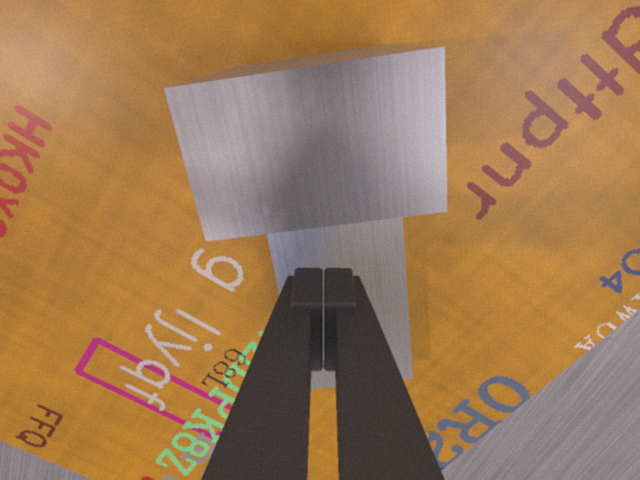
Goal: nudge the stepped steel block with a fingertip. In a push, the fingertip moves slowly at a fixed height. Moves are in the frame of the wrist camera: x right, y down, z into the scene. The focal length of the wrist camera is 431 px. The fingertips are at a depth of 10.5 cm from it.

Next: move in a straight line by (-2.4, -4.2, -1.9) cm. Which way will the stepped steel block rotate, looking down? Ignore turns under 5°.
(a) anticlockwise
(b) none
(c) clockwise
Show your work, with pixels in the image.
The push goes from (323, 299) to (201, 102).
In the image, it goes mostly up.
The center of mass is at (328, 193). Projected to the push's height, it's at (329, 234).
The push's line passes left of the center of mass.
Pushing up, left of the center of mass, turns it clockwise.
Answer: c

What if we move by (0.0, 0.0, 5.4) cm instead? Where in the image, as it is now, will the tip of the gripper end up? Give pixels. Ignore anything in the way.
(322, 279)

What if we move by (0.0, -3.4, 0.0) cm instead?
(323, 159)

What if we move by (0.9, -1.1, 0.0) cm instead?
(359, 254)
